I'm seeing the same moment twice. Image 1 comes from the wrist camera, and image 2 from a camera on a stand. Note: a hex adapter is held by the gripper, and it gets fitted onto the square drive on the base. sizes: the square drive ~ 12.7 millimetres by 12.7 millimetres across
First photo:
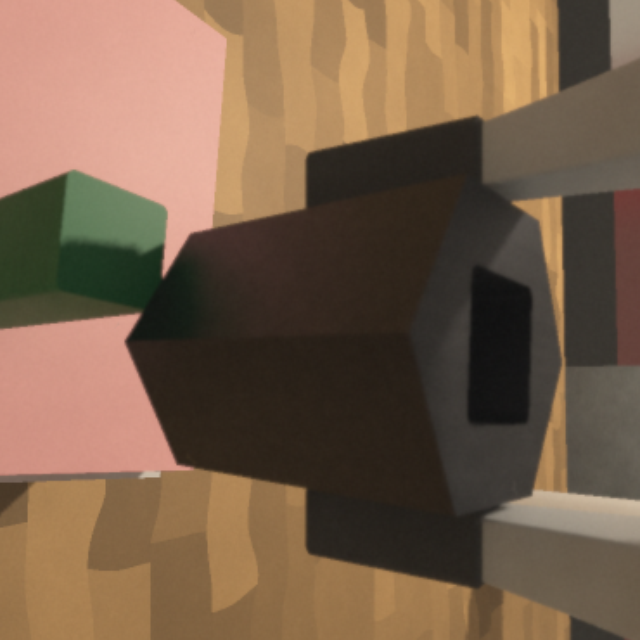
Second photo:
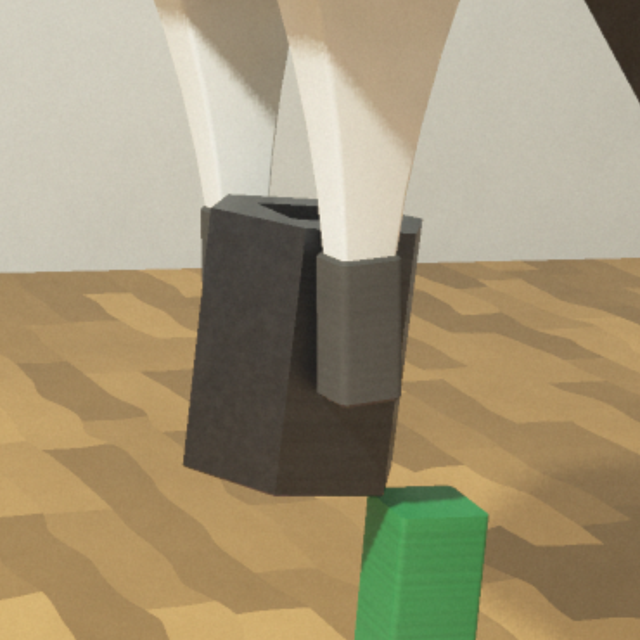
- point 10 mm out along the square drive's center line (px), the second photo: (434, 430)
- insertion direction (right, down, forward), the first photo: [-0.79, 0.02, 0.61]
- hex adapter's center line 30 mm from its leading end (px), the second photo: (314, 251)
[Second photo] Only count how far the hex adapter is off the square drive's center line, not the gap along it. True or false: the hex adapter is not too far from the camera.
False
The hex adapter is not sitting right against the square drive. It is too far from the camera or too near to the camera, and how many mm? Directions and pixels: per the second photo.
Too far from the camera, by 2.3 mm.
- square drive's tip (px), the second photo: (427, 501)
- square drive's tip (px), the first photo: (116, 244)
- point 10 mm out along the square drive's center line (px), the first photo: (177, 230)
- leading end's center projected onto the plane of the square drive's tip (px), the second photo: (287, 481)
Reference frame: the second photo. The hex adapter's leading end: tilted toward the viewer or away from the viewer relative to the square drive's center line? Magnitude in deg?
toward, 3 degrees
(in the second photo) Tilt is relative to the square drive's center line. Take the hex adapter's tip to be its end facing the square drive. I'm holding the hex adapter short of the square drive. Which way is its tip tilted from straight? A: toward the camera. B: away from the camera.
A
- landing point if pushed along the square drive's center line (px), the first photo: (220, 353)
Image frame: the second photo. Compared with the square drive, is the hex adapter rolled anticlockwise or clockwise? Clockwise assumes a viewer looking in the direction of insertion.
anticlockwise
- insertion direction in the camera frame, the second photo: [-0.06, 0.98, 0.21]
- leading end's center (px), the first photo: (232, 353)
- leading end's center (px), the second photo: (288, 467)
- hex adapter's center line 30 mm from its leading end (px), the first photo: (448, 350)
